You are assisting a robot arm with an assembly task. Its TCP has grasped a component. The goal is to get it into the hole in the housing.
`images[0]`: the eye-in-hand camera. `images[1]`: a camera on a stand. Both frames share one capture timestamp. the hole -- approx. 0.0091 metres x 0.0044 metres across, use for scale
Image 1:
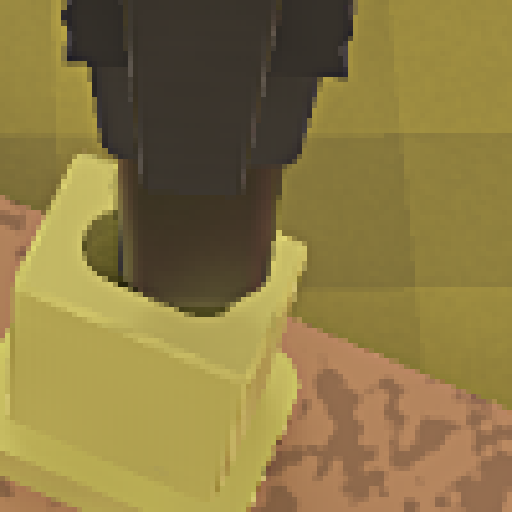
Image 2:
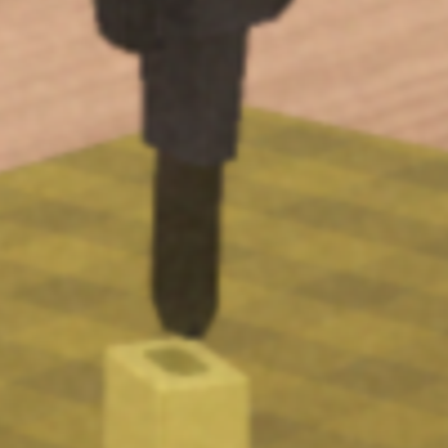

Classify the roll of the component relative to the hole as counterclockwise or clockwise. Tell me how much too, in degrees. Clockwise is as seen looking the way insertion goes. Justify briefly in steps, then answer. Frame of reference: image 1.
Across its lower end, its midline runs from (146, 286) to (239, 291)
Matched to the hole, that would run from (150, 272) to (235, 305)
So it's rolled about 20° counterclockwise
Final answer: counterclockwise, 20°
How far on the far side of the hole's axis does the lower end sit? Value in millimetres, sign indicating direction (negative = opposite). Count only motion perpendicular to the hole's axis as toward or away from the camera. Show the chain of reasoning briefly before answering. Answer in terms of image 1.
Image 1: lower end at (193, 289), hole at (163, 263)
Image 2: lower end at (182, 332), hole at (176, 361)
Let g be the gap along the axis, d the offset away from image 1's camera, and s the offset to the right in image 1
s ≈ 1.9 mm
In image 1 it looks -1.0 mm out along the axis: 0.43 g + 0.9 d - 0.01 s = -1.0
In image 2 it looks 2.7 mm out along the axis: 0.95 g - 0.17 d + 0.25 s = 2.7
Solving: g = 2.0 mm, d = -2.0 mm
Final answer: -2.0
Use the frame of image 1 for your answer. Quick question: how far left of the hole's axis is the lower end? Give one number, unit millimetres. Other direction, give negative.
-1.9
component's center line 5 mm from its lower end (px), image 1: (195, 246)
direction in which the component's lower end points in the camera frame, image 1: [-0.03, 0.35, 0.94]
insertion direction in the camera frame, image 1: [-0.10, 0.33, 0.94]
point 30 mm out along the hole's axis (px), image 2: (175, 52)
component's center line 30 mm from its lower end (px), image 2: (193, 30)
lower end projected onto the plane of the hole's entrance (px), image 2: (183, 352)
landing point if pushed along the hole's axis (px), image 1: (189, 304)
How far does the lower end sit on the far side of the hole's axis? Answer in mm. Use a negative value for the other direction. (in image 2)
2.7
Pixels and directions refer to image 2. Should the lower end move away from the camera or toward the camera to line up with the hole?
toward
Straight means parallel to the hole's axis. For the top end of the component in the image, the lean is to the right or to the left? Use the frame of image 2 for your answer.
right
